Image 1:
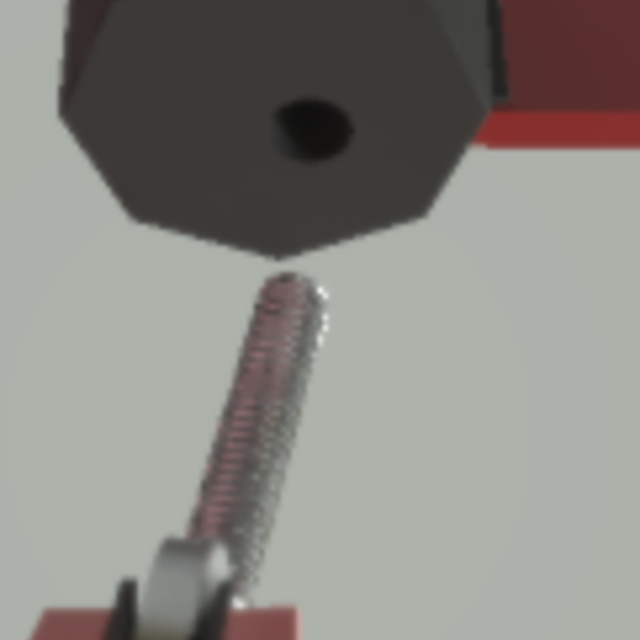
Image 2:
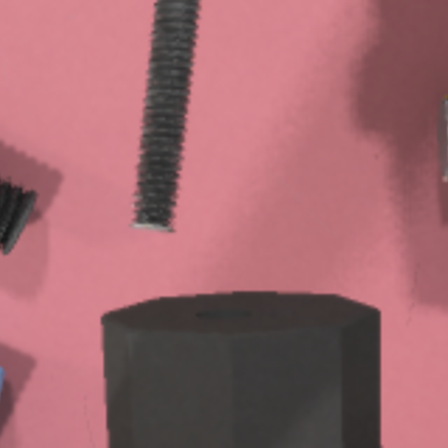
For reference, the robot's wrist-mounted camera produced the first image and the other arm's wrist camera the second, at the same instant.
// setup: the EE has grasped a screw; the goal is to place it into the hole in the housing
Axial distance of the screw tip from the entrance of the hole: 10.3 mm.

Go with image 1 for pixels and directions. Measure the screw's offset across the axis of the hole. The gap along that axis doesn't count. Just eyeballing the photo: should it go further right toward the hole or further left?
It should go further right.

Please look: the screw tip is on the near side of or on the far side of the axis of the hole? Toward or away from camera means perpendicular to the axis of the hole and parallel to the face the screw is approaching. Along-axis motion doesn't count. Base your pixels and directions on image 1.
Far side

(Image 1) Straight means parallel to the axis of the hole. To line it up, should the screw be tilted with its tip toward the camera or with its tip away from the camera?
Tilt it 8° with its tip toward the camera.

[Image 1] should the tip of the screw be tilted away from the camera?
no

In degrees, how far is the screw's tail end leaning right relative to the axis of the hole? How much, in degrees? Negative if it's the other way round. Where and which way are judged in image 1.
-10

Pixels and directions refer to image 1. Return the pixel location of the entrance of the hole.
(309, 131)

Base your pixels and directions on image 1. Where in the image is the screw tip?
(294, 299)

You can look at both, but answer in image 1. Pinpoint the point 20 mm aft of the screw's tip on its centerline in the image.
(245, 471)

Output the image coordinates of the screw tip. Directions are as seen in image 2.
(152, 230)

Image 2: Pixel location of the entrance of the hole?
(224, 314)

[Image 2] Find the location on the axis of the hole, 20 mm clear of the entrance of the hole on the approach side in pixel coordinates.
(218, 149)

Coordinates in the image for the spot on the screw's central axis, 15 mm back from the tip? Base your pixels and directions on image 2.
(165, 108)

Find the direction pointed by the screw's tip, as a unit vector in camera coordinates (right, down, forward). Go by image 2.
[-0.12, 0.99, 0.03]

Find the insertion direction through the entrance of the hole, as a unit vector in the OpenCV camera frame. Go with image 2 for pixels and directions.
[0.02, 0.98, 0.20]

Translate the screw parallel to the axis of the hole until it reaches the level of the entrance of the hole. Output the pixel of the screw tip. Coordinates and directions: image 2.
(155, 313)

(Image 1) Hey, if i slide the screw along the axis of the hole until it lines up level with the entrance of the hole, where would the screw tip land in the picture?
(294, 206)

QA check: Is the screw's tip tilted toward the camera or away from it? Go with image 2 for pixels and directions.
The tip is tilted 9° toward the camera.

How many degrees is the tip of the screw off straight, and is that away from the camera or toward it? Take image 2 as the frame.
9°, toward the camera
